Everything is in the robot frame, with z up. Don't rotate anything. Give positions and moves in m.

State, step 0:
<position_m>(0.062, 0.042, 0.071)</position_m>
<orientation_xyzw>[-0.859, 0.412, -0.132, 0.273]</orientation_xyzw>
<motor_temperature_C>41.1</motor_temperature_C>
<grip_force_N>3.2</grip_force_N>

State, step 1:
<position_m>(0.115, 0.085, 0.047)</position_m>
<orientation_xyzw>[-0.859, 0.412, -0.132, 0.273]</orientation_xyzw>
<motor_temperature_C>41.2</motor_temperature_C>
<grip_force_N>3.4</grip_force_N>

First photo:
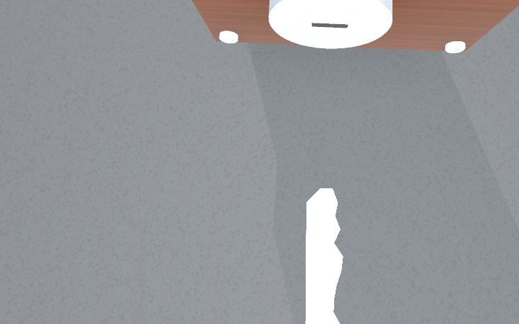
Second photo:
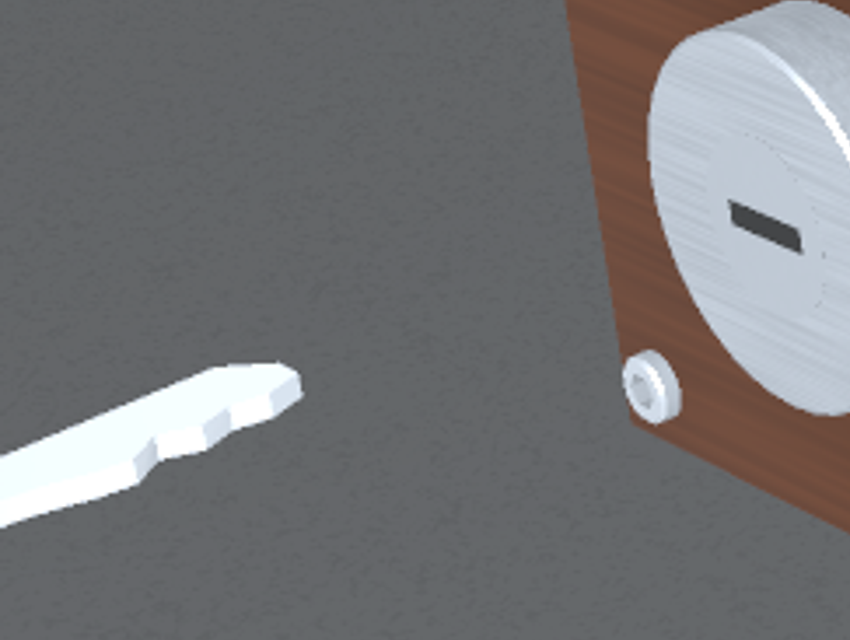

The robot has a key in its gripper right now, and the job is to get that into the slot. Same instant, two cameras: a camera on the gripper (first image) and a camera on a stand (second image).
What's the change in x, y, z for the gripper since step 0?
(0.053, 0.043, -0.024)
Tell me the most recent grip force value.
3.4 N
